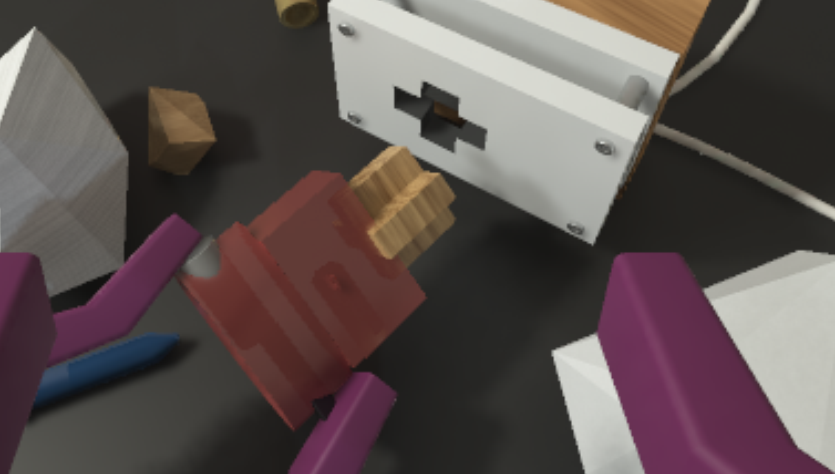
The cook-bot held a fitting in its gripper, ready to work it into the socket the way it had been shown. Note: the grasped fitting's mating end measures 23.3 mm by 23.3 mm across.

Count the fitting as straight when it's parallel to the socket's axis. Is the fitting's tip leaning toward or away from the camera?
It's leaning toward the camera.
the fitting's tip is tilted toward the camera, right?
yes
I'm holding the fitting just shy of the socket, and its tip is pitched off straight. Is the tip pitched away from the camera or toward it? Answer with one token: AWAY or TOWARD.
TOWARD
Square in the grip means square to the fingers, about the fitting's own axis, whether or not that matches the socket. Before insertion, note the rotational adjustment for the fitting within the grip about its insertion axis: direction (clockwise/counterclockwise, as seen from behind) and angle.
Counterclockwise, 11°
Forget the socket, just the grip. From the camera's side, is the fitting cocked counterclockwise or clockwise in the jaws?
clockwise
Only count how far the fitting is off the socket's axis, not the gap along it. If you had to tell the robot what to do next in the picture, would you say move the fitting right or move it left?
I'd say move it left.
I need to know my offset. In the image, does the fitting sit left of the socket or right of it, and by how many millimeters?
Right of it, 6 mm
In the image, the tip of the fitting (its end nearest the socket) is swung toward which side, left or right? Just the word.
right
